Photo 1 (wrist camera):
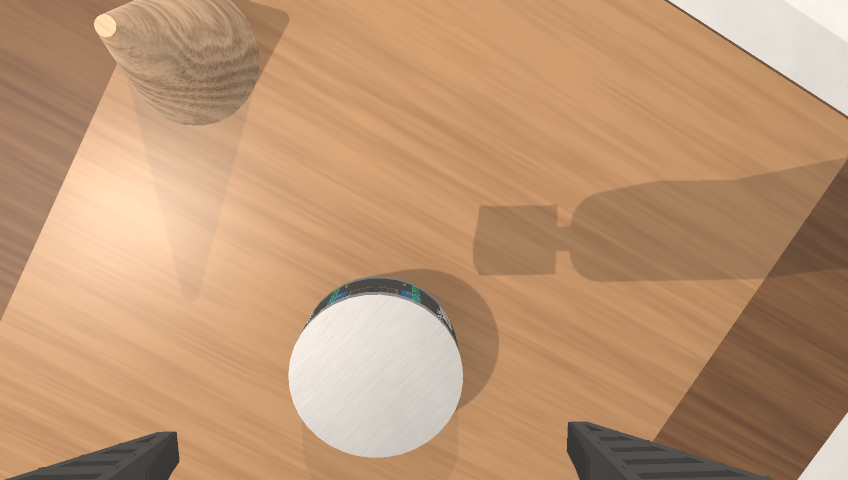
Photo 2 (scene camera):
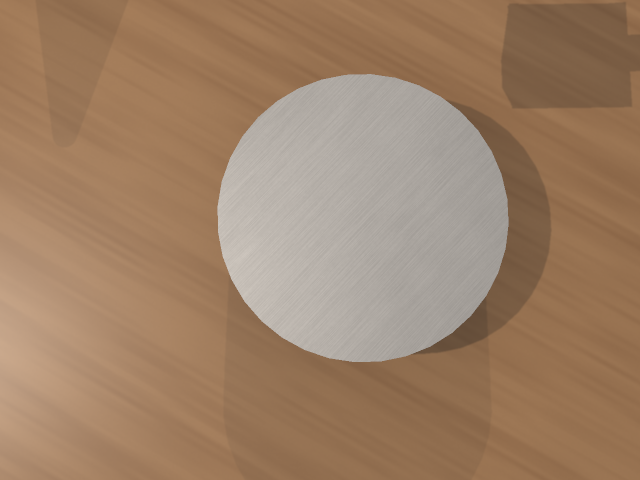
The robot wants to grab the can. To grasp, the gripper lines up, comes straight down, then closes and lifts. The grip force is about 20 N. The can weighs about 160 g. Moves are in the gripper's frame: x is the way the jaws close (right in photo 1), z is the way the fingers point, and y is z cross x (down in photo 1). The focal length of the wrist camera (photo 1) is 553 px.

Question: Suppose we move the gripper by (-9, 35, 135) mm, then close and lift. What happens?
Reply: It's held firmly, and lifts cleanly.

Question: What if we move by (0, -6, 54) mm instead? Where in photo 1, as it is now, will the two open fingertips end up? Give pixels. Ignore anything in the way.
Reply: (238, 348) and (525, 342)

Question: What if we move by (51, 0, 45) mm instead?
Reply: (380, 370) and (674, 364)

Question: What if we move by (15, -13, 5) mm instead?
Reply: (239, 389) and (620, 380)
